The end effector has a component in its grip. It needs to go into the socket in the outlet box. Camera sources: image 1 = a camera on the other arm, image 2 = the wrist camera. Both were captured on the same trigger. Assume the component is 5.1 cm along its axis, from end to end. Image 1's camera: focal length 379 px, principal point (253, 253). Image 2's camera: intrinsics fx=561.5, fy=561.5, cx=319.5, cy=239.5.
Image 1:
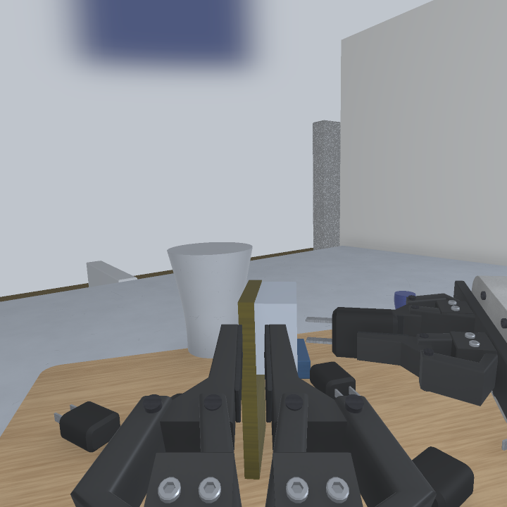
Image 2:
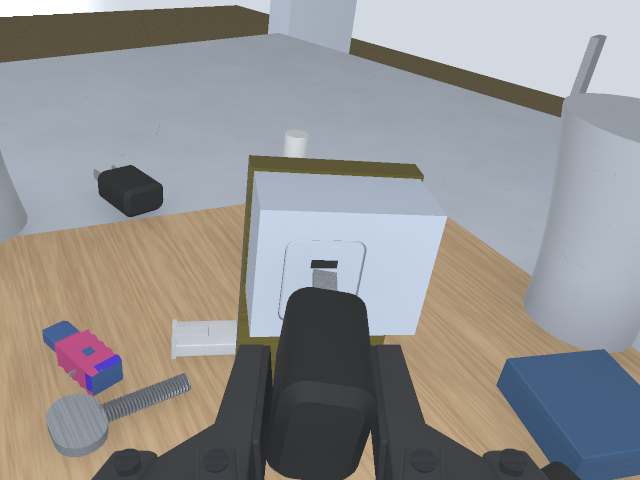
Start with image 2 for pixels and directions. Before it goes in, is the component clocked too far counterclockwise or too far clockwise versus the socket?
clockwise
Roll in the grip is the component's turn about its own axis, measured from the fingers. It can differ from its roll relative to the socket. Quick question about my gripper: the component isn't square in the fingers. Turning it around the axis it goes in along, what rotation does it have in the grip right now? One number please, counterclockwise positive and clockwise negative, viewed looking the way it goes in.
-11°
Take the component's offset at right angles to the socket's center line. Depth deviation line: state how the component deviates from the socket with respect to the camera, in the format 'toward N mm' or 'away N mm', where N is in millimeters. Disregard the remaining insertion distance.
toward 1.7 mm
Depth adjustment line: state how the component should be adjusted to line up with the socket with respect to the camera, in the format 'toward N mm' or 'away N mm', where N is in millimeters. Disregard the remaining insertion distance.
away 1.7 mm
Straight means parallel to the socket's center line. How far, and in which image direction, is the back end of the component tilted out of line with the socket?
9° to the left
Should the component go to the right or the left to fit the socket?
It should go to the right.
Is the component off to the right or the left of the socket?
It's off to the left.
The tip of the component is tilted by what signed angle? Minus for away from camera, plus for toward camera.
-4°
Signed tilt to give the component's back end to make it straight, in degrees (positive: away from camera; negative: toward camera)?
+4°
